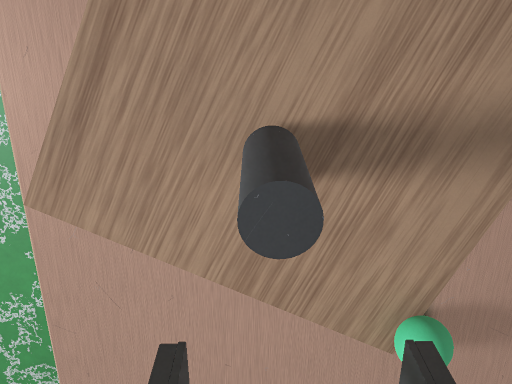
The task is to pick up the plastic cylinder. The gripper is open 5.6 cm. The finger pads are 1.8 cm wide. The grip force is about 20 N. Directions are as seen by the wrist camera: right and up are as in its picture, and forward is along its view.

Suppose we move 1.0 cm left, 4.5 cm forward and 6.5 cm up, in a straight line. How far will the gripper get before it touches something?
All the way

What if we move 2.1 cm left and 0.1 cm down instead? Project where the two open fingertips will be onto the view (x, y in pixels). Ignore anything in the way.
(109, 370) and (322, 367)

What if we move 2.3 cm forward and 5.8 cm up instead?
(199, 155) and (376, 154)

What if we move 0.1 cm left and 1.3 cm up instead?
(185, 318) and (397, 316)
